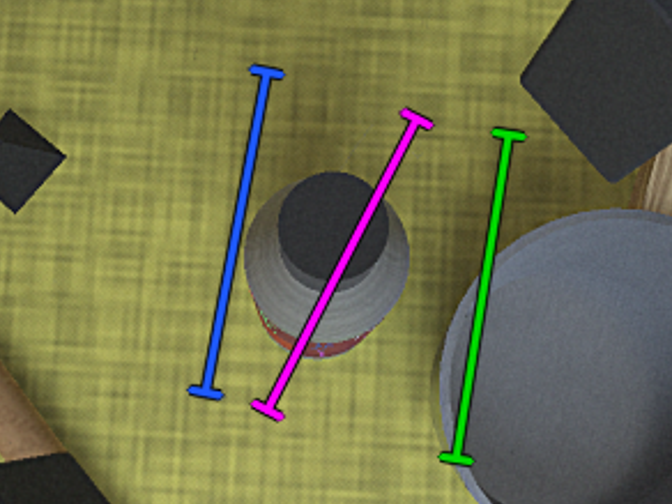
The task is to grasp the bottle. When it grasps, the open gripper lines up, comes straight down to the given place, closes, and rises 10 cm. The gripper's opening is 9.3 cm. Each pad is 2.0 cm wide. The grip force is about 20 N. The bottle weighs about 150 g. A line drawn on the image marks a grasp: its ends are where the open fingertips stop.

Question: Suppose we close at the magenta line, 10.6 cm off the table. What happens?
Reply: It's held firmly, and lifts cleanly.
